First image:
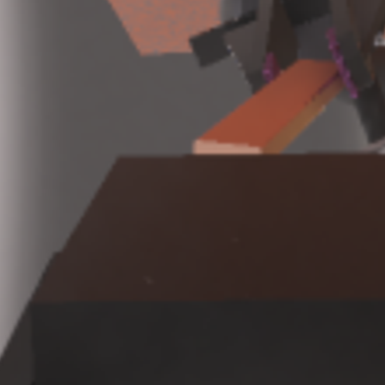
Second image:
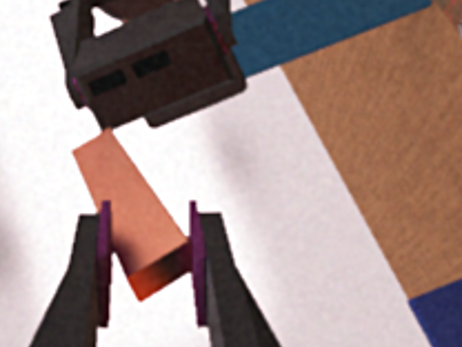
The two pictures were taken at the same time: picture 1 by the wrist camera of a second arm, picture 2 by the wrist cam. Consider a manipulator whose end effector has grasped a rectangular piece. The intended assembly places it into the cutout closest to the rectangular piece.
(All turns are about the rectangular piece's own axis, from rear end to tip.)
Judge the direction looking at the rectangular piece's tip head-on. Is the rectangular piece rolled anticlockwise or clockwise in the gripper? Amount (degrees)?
25 degrees clockwise
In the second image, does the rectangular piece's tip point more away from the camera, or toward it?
away
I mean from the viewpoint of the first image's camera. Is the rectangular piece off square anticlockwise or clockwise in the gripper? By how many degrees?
25 degrees clockwise
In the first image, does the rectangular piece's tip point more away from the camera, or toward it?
toward
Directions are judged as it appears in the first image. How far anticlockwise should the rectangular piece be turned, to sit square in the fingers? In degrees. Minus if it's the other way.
25
